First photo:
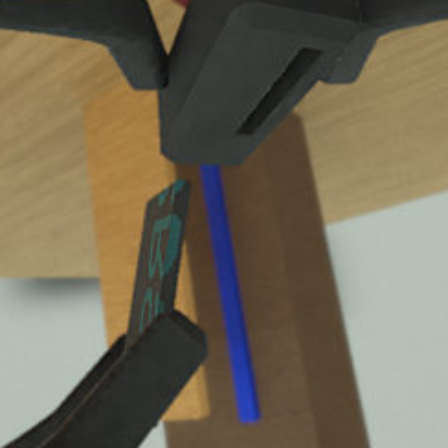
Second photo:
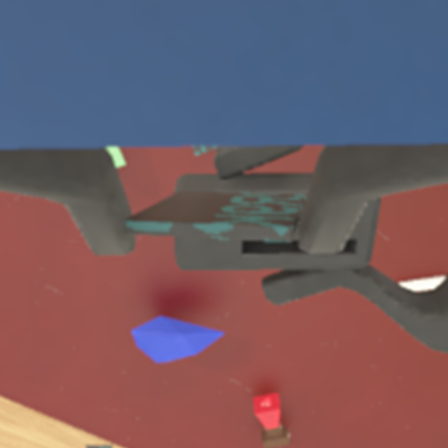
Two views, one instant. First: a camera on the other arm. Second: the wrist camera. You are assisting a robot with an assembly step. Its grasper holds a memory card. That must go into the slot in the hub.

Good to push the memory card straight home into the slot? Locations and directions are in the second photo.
No. Tilt the memory card's tail end 8° right and 12° farther from the camera, pivoting on its leading end. Shift the memory card 9 mm right and 17 mm farther from the camera. Then push it straight in.
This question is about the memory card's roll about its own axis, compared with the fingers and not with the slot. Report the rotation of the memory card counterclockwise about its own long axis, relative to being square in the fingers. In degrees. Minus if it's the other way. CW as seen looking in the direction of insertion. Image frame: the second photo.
-1
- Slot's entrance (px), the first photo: [273, 100]
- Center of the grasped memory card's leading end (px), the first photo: [166, 192]
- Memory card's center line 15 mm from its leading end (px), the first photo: [152, 288]
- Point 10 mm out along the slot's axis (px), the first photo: [281, 163]
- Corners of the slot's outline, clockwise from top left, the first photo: [303, 49], [325, 53], [252, 137], [235, 135]
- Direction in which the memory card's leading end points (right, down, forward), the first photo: [0.12, -0.98, 0.14]
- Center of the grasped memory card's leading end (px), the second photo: [241, 198]
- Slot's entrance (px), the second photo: [299, 247]
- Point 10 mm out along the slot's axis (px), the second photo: [305, 265]
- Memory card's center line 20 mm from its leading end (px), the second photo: [221, 216]
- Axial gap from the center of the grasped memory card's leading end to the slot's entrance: 10 mm
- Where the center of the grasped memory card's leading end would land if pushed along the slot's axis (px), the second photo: [239, 183]
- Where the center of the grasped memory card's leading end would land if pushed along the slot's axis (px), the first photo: [163, 132]
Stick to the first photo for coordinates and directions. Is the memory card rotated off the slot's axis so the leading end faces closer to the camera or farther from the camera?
Closer
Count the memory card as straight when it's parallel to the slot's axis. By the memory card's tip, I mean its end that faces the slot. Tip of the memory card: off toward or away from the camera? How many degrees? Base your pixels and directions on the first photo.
Toward, 8°
